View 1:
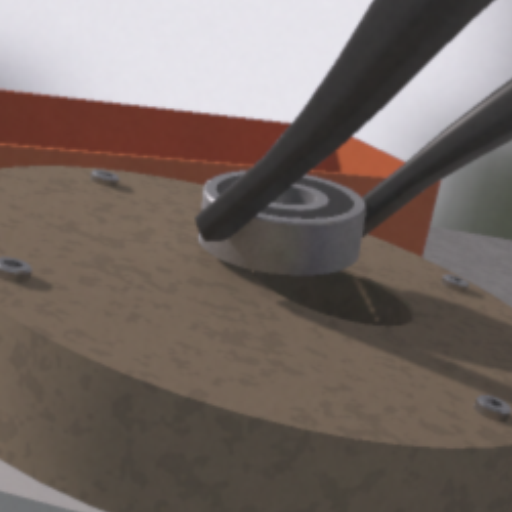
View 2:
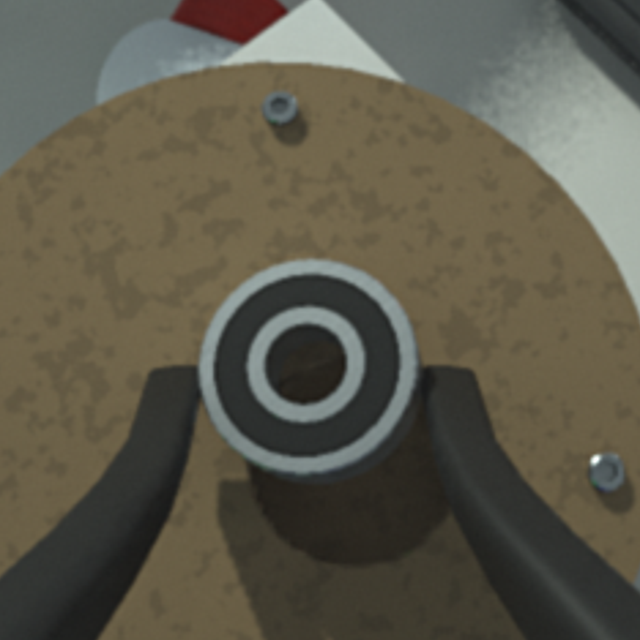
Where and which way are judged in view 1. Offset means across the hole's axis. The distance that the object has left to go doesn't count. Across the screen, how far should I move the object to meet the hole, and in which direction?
10.7 mm to the right

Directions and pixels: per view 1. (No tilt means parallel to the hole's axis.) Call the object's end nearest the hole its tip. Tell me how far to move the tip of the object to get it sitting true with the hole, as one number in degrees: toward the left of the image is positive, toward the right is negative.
9°

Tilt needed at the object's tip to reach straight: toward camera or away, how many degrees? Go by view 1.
Toward, 6°

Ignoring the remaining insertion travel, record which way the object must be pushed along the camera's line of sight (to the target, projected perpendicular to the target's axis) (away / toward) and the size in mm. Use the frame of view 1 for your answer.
Toward, 2.3 mm

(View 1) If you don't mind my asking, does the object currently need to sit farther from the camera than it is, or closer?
closer

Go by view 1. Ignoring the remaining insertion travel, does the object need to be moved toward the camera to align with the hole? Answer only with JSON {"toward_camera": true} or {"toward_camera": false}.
{"toward_camera": true}
